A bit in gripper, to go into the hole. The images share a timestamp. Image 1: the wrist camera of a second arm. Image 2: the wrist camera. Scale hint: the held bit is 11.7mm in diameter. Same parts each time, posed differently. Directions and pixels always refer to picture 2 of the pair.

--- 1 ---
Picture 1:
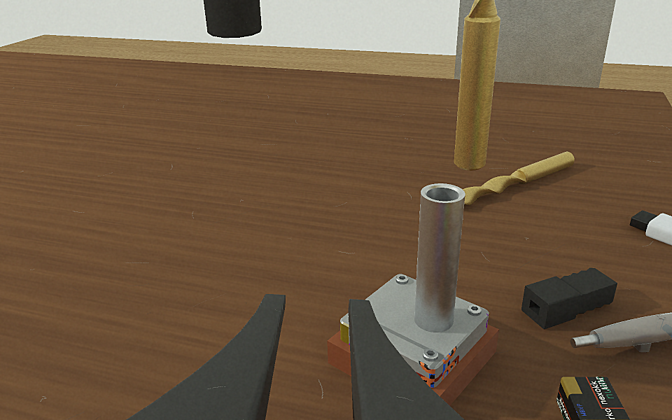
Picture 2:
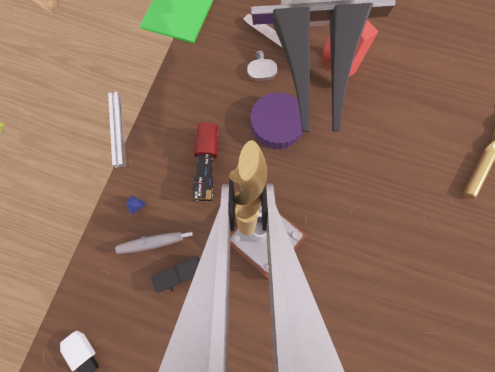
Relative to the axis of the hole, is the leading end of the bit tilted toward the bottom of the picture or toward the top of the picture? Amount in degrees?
2 degrees down

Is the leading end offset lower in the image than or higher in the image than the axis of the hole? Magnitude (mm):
2.2 mm lower

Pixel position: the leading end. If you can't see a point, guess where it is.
(246, 226)

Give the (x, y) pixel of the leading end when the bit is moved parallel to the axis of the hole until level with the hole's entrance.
(246, 228)

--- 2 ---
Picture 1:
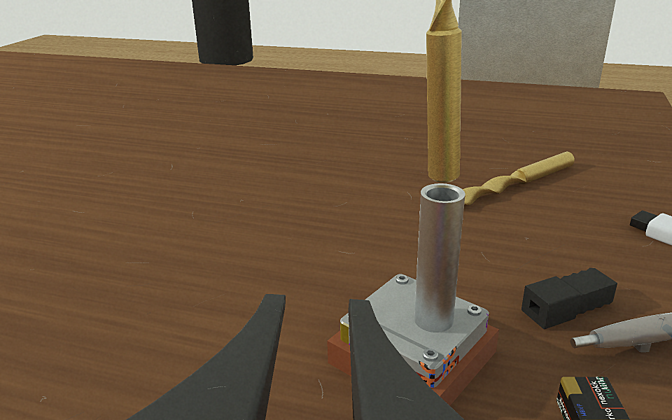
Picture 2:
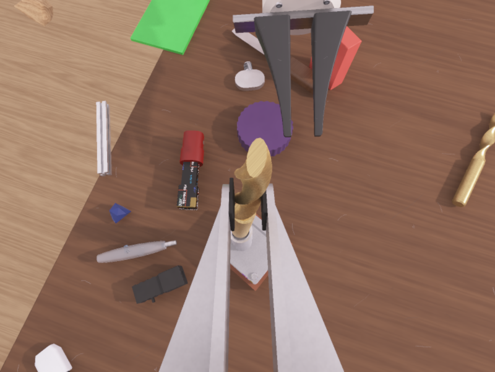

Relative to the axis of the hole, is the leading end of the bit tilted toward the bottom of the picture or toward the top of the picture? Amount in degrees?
0 degrees

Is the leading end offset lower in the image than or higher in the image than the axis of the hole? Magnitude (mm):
0.0 mm

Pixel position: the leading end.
(240, 229)

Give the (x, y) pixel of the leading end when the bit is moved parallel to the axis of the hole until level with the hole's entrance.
(240, 230)

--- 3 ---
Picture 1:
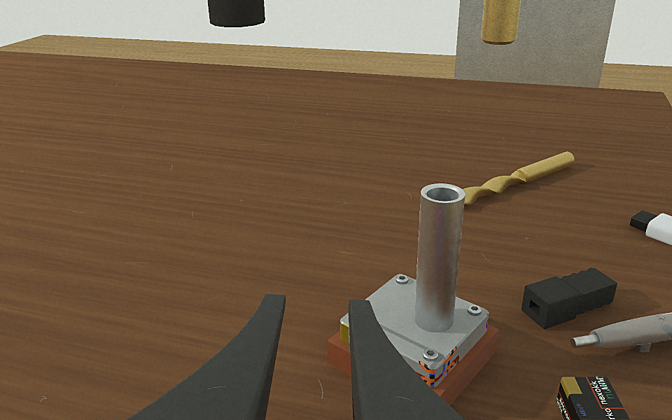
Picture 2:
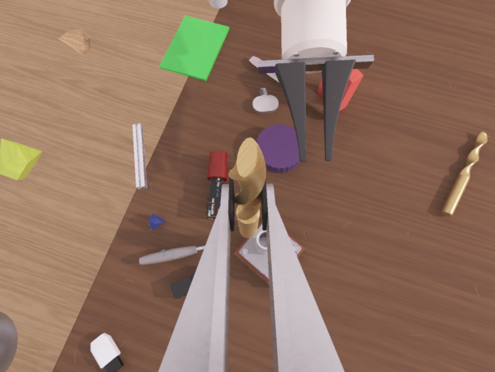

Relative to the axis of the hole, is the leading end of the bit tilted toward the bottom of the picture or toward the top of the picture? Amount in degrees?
0 degrees

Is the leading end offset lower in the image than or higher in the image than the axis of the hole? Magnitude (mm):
0.7 mm lower

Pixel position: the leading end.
(248, 229)

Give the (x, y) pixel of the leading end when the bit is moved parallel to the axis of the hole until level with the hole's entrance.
(248, 240)

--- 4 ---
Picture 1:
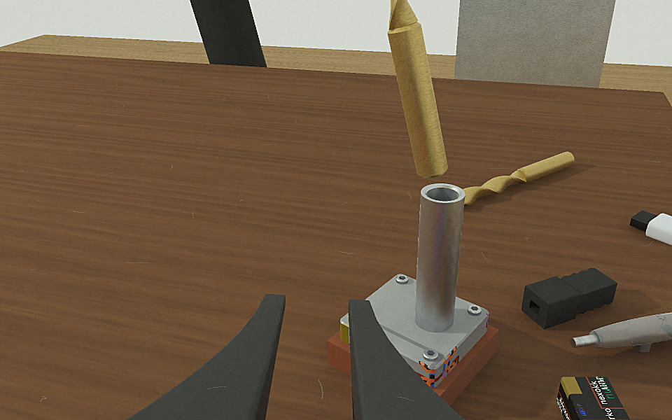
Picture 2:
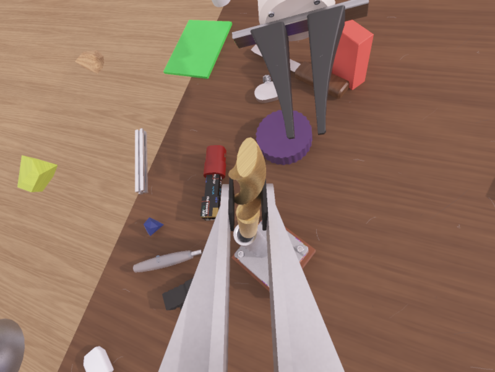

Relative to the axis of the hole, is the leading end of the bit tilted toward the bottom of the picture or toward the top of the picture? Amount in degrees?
4 degrees up

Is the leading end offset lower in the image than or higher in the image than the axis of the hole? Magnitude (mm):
0.5 mm higher

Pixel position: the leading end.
(248, 229)

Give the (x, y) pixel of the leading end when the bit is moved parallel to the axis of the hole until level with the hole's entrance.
(251, 232)

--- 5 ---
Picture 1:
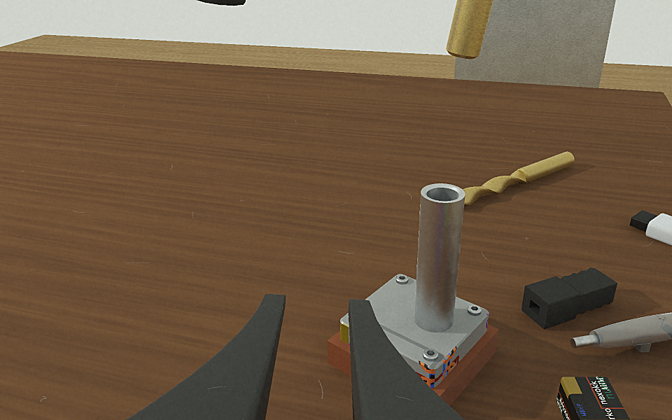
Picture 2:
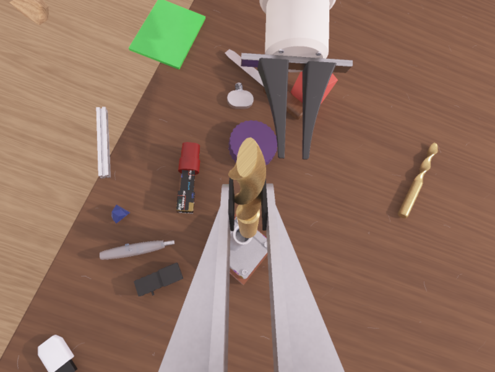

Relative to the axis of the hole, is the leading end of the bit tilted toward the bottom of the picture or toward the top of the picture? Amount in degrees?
0 degrees

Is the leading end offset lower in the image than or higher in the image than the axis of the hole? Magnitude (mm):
4.0 mm lower

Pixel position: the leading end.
(248, 229)

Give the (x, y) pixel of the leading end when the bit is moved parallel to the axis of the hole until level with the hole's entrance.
(238, 239)
